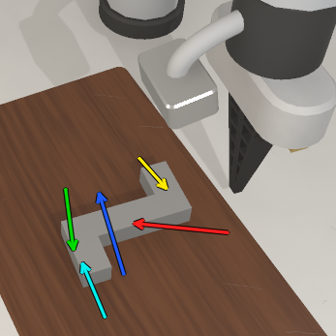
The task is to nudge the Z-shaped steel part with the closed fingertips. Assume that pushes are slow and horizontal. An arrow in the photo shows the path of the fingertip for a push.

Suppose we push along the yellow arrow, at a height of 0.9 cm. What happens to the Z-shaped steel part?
It slides, and turns clockwise by about 20° (seen from above).
